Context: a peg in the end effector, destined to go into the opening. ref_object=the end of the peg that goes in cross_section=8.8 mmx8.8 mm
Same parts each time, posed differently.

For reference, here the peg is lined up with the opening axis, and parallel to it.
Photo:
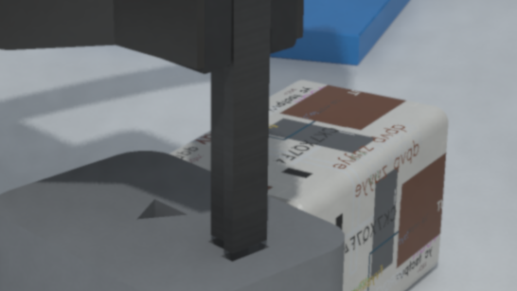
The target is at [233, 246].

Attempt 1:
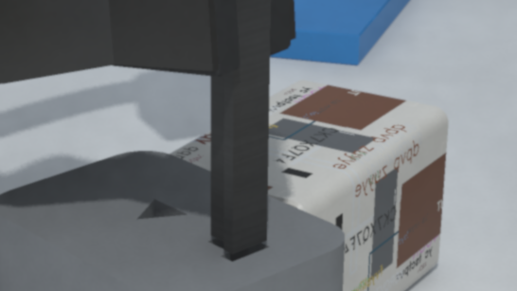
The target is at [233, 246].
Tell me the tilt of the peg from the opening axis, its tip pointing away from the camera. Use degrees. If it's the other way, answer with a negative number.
0
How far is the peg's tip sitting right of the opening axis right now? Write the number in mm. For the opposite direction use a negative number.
0.0
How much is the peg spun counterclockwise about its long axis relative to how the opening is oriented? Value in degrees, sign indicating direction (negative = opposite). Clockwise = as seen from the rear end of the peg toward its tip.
0
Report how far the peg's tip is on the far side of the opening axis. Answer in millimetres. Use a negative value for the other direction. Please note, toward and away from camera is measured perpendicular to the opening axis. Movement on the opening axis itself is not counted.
0.0
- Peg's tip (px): [233, 239]
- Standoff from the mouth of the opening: 1.3 mm

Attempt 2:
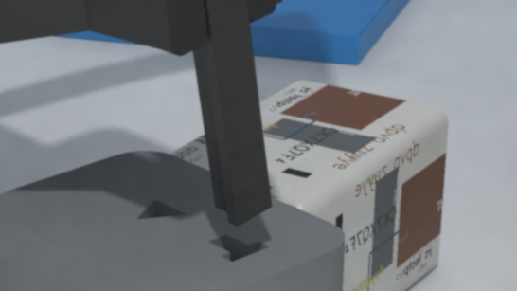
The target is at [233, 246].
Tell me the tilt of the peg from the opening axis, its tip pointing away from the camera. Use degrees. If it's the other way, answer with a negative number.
6
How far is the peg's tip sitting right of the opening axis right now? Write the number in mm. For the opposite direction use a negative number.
0.9
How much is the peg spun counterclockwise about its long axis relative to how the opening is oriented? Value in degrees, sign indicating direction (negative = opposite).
0
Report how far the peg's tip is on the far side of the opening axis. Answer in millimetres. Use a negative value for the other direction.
-3.0
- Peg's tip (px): [238, 209]
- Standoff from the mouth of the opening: 9.0 mm

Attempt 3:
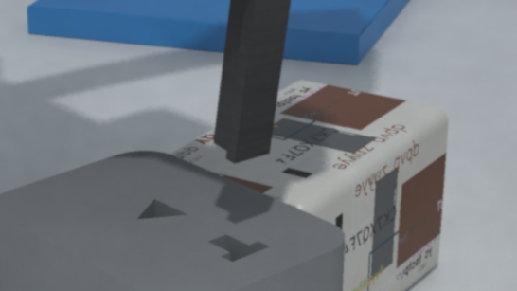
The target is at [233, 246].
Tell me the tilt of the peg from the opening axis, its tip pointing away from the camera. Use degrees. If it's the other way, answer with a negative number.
3
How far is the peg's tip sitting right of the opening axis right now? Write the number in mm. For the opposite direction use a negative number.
0.4
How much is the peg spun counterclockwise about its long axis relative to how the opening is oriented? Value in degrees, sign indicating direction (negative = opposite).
-1
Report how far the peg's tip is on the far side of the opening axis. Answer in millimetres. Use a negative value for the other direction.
4.5
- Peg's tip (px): [236, 149]
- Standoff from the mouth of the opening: 18.0 mm

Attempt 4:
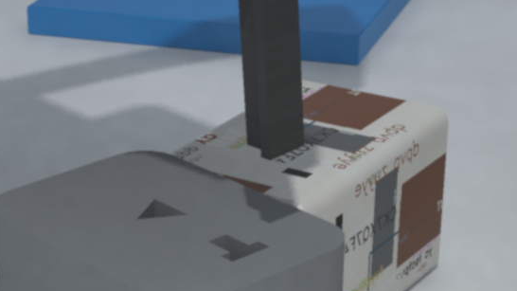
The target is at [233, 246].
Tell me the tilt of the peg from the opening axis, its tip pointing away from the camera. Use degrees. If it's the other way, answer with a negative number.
1
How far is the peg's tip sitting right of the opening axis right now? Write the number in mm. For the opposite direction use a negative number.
6.7
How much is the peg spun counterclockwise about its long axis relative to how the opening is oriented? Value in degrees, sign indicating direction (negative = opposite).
0
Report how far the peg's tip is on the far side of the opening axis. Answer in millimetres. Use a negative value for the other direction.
4.3
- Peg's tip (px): [270, 147]
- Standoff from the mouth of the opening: 18.6 mm

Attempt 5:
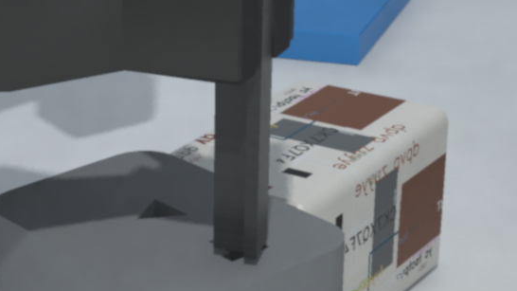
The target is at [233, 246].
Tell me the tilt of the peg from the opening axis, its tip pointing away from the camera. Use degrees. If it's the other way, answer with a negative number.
3
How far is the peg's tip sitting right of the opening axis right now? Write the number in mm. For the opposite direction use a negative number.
0.9
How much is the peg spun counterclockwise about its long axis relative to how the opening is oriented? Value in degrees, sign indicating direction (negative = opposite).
34
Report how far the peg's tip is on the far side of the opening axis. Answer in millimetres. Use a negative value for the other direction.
-4.1
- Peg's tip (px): [238, 246]
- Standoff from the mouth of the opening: 2.0 mm

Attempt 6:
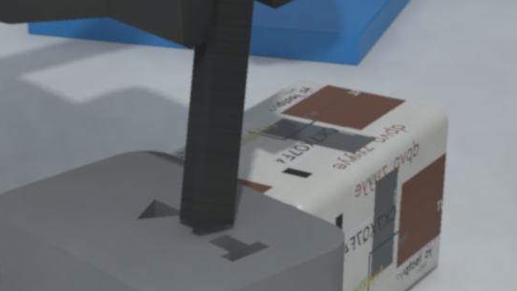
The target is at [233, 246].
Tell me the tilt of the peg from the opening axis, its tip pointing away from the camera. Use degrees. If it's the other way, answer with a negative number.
-21
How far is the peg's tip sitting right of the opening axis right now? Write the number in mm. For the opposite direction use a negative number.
-6.2
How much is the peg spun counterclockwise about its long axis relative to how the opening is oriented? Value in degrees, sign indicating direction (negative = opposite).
-1
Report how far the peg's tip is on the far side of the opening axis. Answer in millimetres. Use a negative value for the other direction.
7.5
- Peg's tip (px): [201, 221]
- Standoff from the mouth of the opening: 1.7 mm

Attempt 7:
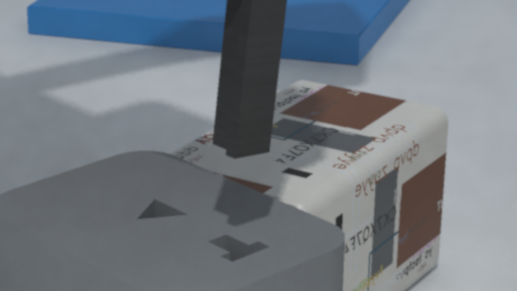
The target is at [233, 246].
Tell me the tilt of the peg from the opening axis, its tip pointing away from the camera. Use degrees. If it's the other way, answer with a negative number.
-5
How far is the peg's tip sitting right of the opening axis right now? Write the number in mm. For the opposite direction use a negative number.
0.3
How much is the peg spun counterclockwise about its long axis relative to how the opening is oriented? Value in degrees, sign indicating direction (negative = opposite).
0
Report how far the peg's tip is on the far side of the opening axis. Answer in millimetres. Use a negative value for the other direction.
1.8
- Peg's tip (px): [235, 149]
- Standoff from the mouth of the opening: 19.2 mm
